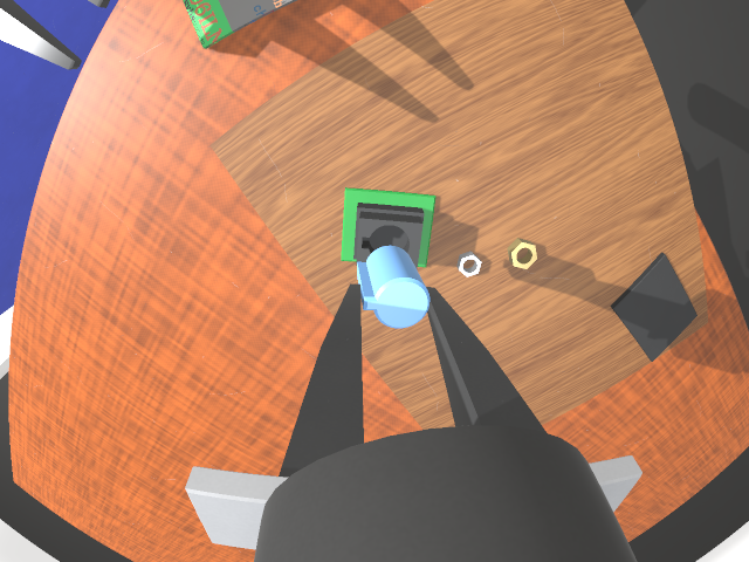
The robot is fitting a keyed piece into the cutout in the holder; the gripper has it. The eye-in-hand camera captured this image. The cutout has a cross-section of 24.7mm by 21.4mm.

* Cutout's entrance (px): [389, 244]
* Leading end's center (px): [388, 267]
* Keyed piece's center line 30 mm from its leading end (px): [400, 299]
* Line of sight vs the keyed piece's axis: 25°
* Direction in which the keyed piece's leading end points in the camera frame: [-0.11, -0.42, 0.90]
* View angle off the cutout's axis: 19°
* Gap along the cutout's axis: 0.036 m
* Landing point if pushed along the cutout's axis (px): [386, 240]
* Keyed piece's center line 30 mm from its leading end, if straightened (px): [390, 299]
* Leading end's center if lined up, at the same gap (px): [391, 272]
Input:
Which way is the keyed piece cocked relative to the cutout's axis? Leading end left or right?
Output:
Left
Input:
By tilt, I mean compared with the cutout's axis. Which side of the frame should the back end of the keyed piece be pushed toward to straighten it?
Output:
Left
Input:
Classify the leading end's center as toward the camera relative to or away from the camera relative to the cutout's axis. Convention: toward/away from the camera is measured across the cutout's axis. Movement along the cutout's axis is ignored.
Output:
Toward
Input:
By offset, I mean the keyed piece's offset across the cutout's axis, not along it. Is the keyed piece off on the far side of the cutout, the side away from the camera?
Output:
No
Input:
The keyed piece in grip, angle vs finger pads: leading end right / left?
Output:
Left
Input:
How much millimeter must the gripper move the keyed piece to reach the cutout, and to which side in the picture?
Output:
1 mm to the right
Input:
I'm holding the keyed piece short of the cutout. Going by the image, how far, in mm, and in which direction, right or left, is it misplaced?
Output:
1 mm, left
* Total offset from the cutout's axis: 0.003 m
